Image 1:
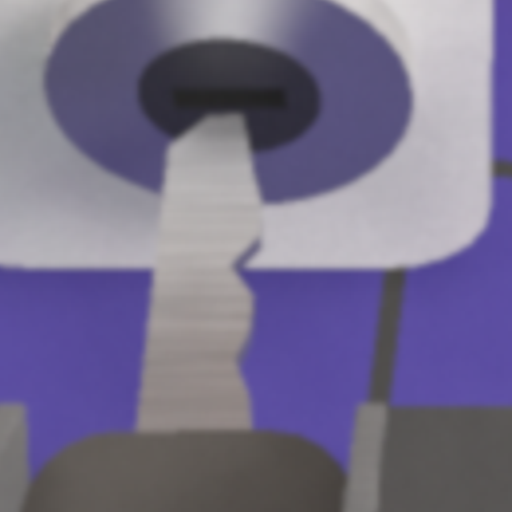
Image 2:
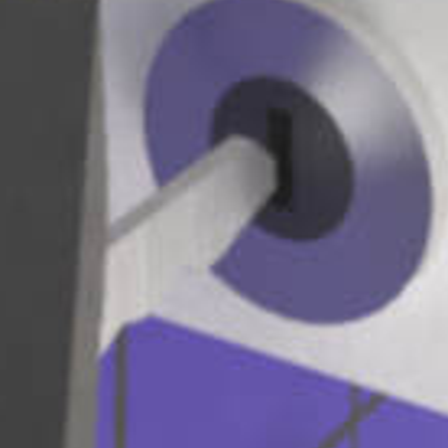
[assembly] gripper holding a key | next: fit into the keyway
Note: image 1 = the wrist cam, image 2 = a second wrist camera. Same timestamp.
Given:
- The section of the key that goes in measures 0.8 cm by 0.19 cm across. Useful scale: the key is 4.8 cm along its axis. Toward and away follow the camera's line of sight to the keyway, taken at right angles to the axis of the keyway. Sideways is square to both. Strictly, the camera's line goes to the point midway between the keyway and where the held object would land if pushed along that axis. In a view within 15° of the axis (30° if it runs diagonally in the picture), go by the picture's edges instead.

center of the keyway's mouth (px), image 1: [229, 97]
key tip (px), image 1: [227, 123]
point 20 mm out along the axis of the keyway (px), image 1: [207, 321]
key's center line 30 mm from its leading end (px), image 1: [193, 483]
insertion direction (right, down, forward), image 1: [0.00, -0.74, 0.68]
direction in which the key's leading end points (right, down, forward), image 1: [0.00, -0.74, 0.67]
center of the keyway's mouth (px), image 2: [280, 158]
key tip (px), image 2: [264, 170]
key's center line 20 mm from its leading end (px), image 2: [119, 283]
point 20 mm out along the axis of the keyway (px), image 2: [139, 267]
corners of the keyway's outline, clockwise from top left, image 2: [265, 105], [291, 112], [294, 211], [269, 204]
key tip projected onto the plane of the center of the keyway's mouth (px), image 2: [280, 158]
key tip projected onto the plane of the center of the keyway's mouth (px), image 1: [229, 97]
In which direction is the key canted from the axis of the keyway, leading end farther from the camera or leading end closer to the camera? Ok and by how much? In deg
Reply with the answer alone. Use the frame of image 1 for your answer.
0°
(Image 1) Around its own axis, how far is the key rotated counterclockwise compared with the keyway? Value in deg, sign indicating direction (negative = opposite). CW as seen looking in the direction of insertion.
0
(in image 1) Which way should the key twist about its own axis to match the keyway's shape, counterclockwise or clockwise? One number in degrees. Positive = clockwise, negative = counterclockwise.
0
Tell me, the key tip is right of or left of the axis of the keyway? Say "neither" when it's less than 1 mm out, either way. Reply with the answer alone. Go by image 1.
neither
